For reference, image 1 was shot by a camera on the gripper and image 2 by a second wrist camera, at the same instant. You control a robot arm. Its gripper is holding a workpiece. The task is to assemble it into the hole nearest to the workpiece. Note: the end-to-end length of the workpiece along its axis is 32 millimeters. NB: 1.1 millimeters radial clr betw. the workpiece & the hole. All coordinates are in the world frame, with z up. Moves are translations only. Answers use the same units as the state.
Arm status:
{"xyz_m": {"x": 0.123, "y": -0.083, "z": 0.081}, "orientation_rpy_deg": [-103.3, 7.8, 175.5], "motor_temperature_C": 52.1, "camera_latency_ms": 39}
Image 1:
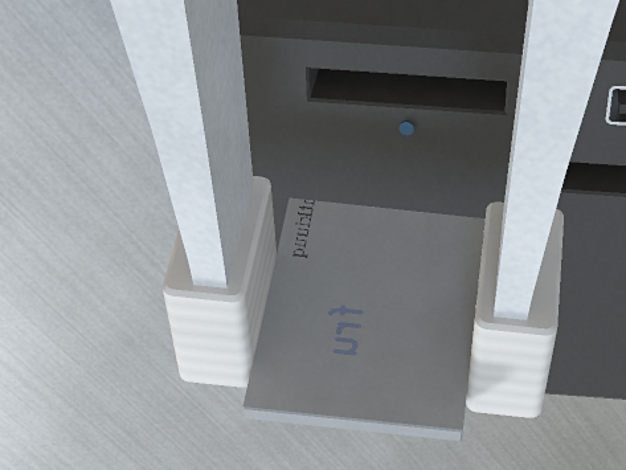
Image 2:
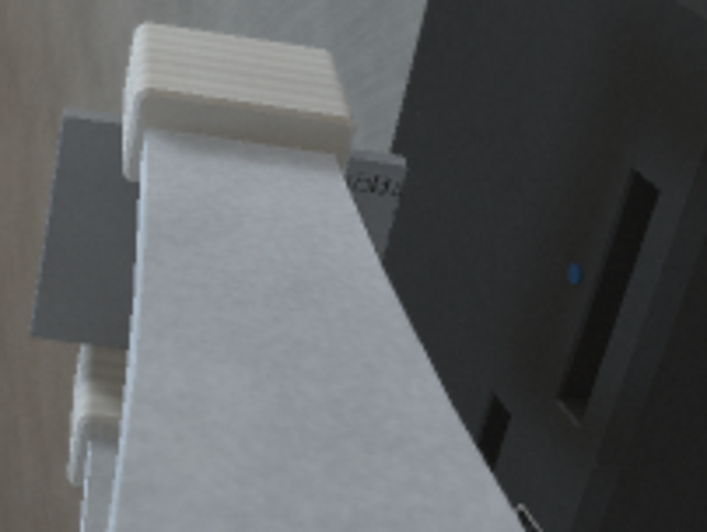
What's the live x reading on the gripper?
0.123
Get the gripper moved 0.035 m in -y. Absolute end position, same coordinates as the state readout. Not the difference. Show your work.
Now at {"x": 0.123, "y": -0.083, "z": 0.081}
Move by {"x": 0.000, "y": -0.035, "z": 0.000}
x: 0.123 + 0.000 = 0.123
y: -0.083 - 0.035 = -0.118
z: 0.081 + 0.000 = 0.081
Answer: {"x": 0.123, "y": -0.118, "z": 0.081}
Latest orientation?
[-103.3, 7.8, 175.5]
